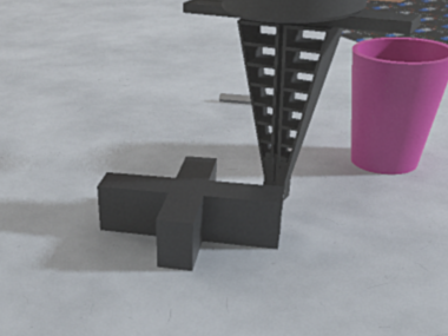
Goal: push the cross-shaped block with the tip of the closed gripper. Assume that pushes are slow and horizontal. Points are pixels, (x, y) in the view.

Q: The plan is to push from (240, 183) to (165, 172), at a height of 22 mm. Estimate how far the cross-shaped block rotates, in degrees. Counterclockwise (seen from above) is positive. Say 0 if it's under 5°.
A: 39
